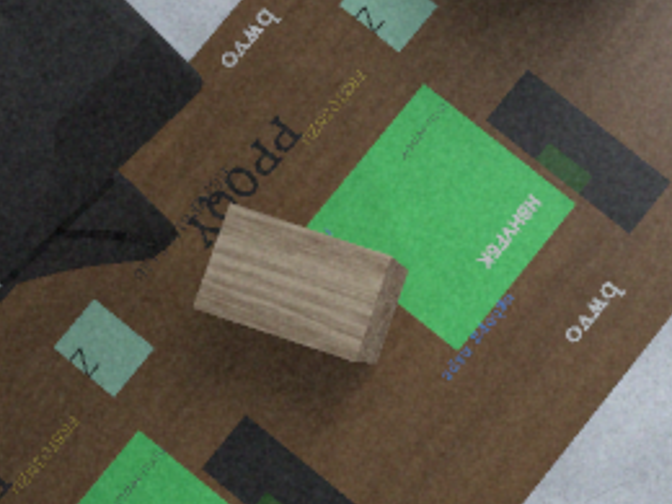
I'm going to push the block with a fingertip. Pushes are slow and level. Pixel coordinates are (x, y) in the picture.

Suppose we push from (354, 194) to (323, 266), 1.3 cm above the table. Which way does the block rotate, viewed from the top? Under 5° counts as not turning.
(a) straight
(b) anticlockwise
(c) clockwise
a
